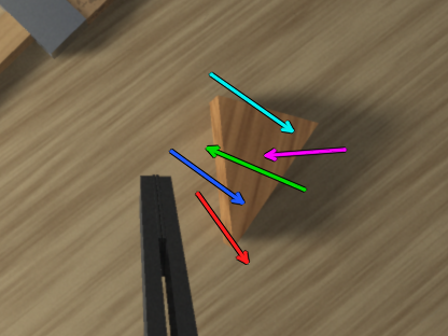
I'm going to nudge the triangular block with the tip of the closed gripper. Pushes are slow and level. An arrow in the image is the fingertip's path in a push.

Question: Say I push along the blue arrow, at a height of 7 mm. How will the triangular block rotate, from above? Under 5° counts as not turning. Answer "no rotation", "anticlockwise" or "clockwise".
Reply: anticlockwise
